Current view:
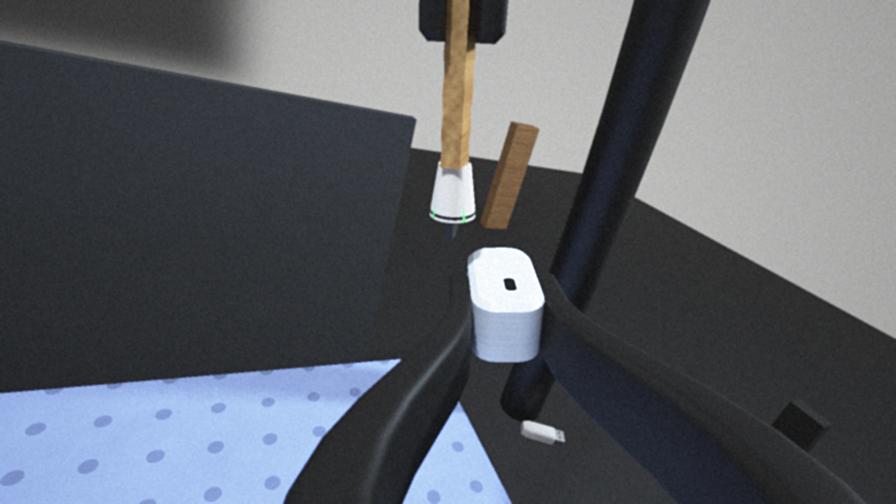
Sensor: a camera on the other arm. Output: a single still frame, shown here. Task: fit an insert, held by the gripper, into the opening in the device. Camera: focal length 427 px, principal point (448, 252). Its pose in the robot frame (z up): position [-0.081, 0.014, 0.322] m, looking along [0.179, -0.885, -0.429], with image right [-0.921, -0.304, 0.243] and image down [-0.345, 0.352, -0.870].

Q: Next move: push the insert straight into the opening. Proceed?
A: Not yet. Tilt the insert's back end 3 deg left, pivoting on its leading end. Roll it 14 deg counterclockwise, as seen from its back end. Shift the insert 15.2 mm right and 10.1 mm closer to the camera. Then guide it straight in.
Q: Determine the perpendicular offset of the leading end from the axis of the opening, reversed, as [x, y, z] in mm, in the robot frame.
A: [-16.8, 6.4, 3.6]
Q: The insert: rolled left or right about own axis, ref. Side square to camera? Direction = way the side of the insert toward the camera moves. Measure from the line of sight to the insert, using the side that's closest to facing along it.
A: Left
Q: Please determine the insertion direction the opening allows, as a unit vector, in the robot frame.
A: [-0.24, -0.08, -0.97]
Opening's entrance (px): (509, 284)
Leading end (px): (451, 237)
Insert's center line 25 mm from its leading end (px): (455, 141)
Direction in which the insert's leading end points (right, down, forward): [-0.04, 0.90, 0.44]
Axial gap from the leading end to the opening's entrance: 7.6 mm
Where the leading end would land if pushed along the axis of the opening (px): (451, 263)
